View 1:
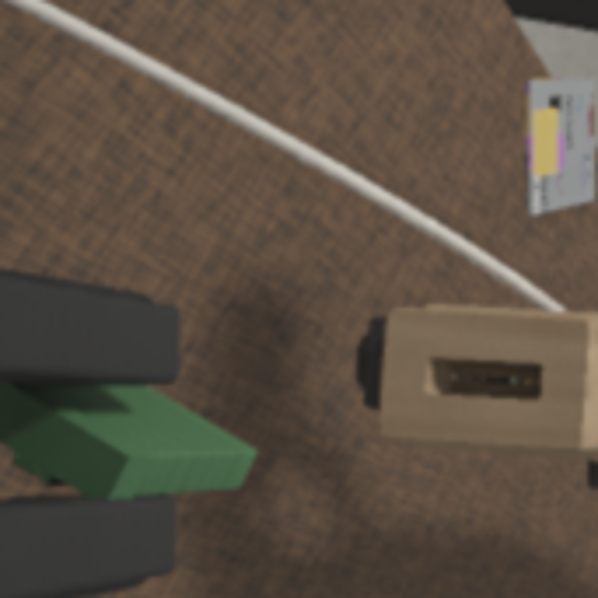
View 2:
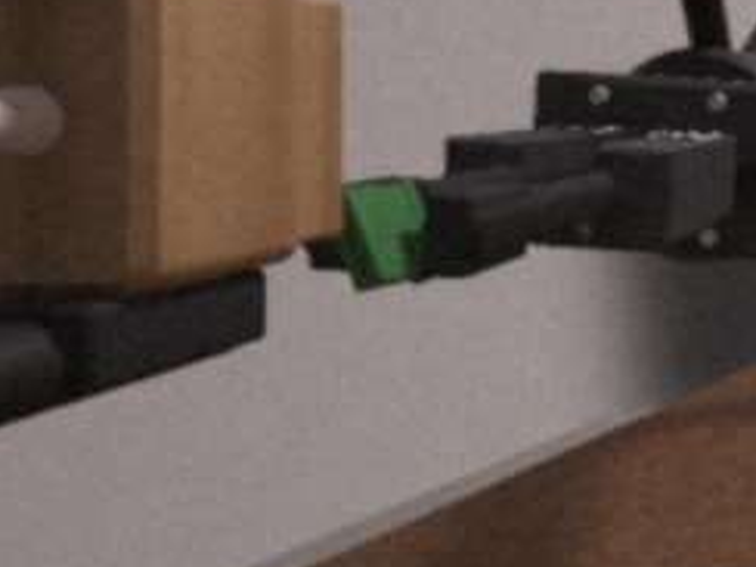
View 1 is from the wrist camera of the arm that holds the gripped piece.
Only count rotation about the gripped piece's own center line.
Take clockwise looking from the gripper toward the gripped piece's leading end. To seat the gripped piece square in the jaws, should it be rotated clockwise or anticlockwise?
anticlockwise
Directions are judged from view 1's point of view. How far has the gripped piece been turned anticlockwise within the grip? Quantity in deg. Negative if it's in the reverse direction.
-28
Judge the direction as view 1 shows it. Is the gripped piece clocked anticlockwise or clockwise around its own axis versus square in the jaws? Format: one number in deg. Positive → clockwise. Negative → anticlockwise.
28
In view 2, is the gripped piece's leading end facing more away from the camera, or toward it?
toward
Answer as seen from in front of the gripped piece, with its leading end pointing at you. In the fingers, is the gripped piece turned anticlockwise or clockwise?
anticlockwise
